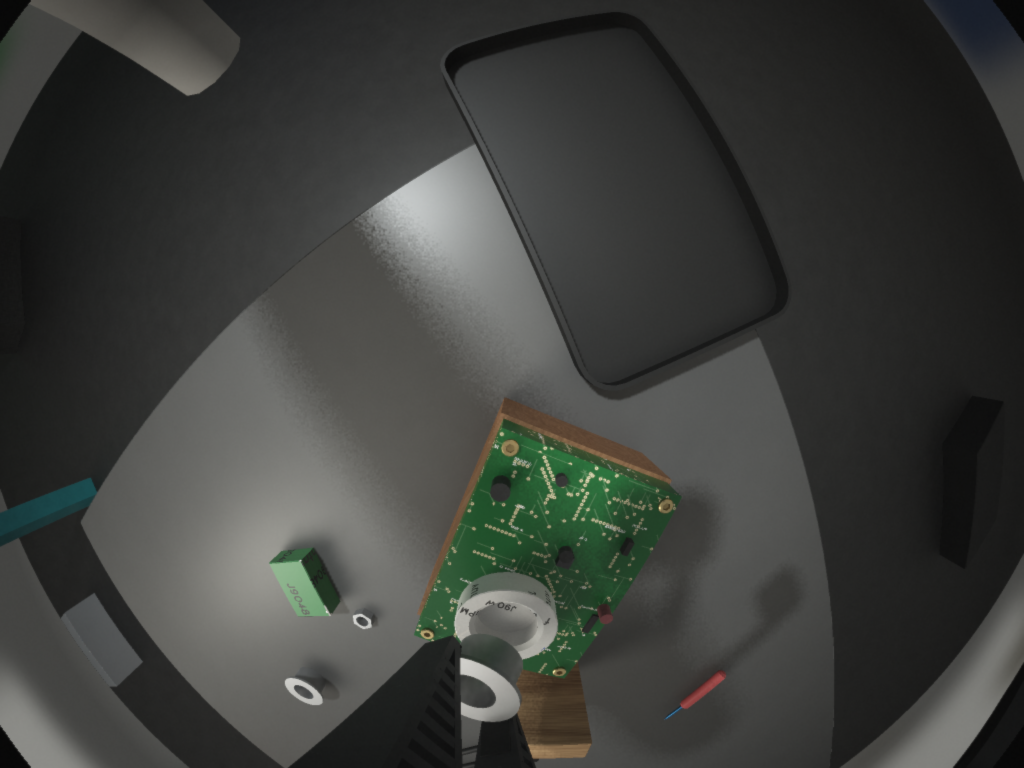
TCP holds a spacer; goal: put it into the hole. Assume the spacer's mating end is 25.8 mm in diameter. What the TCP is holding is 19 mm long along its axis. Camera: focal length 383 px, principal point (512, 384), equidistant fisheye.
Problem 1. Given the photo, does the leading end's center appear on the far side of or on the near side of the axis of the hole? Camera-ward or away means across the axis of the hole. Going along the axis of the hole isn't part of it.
far side
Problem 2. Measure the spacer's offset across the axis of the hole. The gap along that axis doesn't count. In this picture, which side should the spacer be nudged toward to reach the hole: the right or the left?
It should be nudged toward the right.
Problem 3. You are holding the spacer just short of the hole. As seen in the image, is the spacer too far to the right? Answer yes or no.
No
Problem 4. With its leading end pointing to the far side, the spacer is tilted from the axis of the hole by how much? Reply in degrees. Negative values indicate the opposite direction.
1
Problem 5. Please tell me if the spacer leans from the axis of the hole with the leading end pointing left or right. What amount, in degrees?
17° right
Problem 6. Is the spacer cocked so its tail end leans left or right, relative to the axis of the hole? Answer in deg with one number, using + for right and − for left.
-17
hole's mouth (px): (506, 628)
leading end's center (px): (490, 658)
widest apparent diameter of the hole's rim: 65 px
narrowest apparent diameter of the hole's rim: 44 px
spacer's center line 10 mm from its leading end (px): (480, 675)
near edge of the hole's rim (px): (507, 605)
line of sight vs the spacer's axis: 49°
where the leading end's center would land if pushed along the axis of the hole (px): (492, 634)
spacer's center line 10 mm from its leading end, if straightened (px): (488, 677)
